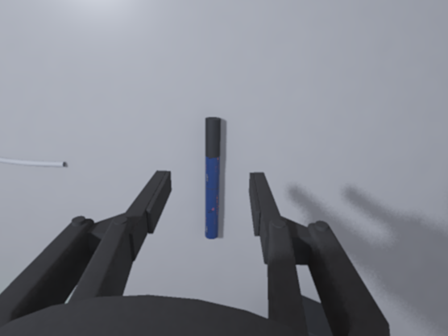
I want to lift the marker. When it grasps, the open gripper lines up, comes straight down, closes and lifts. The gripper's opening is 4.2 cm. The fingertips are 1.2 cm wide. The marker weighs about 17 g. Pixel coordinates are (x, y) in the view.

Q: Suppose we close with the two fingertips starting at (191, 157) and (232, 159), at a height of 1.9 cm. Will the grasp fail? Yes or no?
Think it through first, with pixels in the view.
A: Way in: clear.
Between the pads: nothing. They close 0.3 cm short of it.
Answer: Yes
